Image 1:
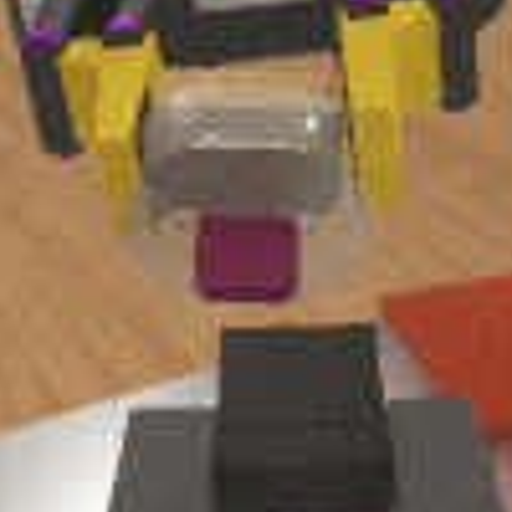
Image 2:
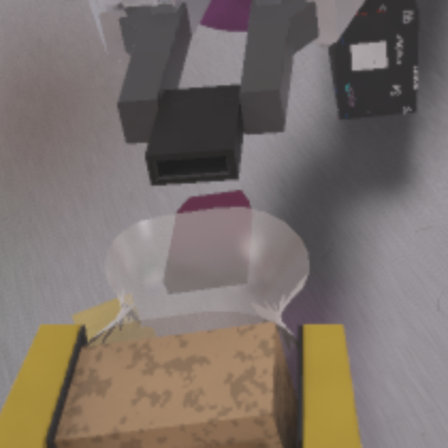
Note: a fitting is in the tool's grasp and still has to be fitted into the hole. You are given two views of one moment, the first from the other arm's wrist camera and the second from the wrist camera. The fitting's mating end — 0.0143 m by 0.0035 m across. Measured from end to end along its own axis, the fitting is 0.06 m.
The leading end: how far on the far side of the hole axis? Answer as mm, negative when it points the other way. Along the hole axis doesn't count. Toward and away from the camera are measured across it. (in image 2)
-2.9
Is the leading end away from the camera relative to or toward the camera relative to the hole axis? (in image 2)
Toward
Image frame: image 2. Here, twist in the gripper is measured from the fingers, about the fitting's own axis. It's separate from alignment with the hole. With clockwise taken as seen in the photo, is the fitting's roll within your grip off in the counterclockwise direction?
Yes
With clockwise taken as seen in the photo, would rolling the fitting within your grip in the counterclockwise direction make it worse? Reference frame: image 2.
Yes
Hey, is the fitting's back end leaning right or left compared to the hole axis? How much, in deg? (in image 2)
0°
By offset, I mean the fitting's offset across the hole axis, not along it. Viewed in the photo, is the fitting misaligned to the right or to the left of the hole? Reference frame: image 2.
Right
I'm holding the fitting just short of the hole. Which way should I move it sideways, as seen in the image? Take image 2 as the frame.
Left.
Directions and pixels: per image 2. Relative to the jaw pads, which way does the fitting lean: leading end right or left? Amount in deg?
0°
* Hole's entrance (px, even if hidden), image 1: [298, 351]
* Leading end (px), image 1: [246, 294]
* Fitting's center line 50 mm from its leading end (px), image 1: [250, 123]
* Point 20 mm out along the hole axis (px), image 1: [295, 260]
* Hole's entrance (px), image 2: [191, 167]
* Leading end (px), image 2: [216, 198]
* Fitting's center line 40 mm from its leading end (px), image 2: [189, 396]
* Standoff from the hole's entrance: 10.9 mm
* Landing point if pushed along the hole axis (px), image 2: [222, 161]
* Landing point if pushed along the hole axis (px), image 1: [244, 346]
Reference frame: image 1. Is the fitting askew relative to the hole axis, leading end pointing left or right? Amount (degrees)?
0°
